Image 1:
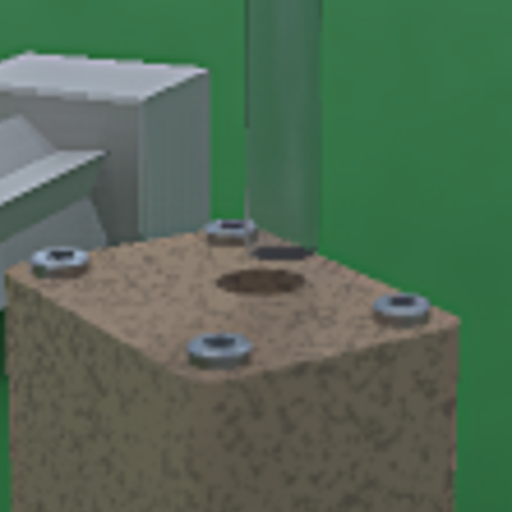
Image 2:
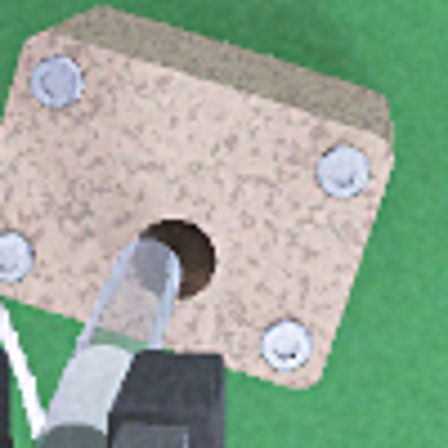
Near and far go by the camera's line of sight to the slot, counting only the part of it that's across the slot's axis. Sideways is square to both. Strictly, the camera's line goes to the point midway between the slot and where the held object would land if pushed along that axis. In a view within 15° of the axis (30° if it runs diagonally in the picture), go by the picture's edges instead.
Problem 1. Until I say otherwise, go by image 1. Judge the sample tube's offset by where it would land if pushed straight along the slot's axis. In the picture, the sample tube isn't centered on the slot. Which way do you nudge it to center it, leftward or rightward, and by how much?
Leftward, 2.5 mm
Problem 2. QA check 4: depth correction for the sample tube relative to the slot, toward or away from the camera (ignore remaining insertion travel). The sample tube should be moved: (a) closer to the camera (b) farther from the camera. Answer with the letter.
b
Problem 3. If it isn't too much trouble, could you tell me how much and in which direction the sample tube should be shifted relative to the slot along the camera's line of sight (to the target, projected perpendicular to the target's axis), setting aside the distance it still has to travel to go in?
1.5 mm away from the camera
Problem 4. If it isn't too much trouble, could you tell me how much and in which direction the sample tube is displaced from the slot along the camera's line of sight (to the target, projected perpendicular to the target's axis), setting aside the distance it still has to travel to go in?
1.5 mm toward the camera
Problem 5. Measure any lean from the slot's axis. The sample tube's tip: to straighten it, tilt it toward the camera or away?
Away, by 3.3°.
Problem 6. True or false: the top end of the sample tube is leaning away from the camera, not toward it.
True
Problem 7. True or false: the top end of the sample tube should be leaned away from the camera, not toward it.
False
